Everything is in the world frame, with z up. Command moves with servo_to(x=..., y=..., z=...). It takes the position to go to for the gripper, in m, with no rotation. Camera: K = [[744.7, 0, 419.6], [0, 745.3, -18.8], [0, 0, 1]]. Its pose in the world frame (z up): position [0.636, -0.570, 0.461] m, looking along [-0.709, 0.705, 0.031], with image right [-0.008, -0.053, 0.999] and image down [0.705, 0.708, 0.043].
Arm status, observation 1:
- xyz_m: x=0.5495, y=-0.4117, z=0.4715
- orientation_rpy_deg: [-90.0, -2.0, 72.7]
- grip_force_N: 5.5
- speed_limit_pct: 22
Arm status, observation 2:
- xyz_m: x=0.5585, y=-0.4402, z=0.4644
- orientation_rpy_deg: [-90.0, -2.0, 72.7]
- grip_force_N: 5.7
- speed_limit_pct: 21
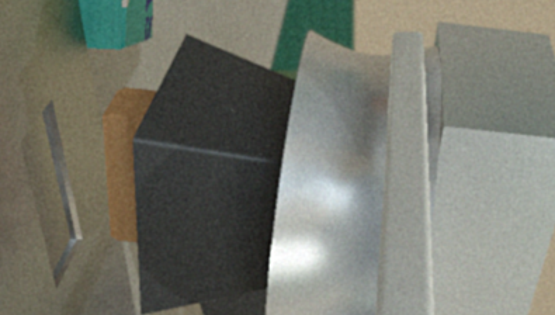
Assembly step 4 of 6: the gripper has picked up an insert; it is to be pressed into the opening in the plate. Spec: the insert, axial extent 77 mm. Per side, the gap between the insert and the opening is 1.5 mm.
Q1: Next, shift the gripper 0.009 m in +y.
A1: servo_to(x=0.5585, y=-0.4312, z=0.4644)

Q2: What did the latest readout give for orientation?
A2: [-90.0, -2.0, 72.7]

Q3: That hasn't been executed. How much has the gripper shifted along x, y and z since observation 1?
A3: x=0.0090, y=-0.0285, z=-0.0071
